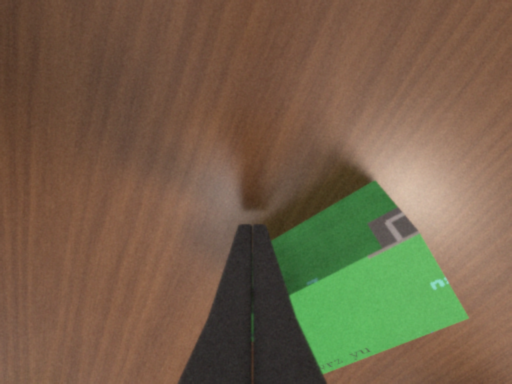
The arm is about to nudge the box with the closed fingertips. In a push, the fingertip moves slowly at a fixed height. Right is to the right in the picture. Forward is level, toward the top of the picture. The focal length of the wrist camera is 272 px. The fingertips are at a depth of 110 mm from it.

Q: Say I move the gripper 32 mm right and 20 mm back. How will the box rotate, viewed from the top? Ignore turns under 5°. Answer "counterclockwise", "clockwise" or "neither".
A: neither

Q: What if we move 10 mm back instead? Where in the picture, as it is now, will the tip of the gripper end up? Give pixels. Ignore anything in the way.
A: [252, 250]
